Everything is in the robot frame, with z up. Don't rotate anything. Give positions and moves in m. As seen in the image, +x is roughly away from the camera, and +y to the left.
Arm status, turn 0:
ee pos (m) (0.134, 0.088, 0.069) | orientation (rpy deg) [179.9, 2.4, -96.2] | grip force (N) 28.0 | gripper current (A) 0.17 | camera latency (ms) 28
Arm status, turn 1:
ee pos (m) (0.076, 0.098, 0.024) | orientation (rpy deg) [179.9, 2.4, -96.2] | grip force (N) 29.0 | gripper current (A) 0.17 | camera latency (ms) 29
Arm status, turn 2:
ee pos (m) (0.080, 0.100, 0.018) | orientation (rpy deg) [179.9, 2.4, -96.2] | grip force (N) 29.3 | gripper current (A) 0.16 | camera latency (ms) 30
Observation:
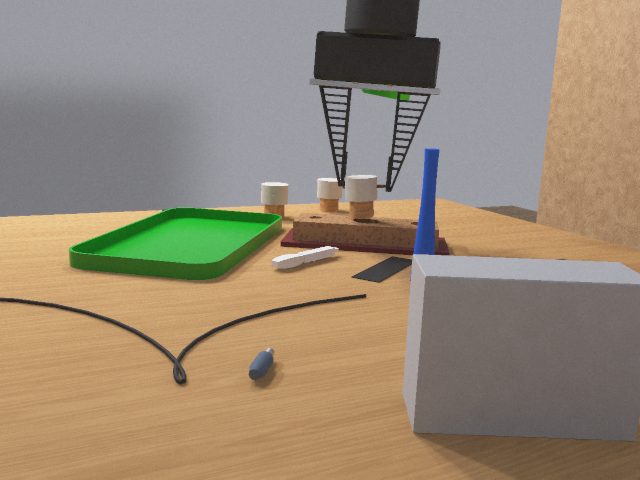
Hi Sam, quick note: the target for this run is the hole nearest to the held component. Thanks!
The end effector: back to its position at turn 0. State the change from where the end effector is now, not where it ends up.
(0.054, -0.012, 0.051)

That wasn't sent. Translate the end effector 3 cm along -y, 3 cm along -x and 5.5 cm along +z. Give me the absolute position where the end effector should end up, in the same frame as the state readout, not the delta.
(0.050, 0.070, 0.073)
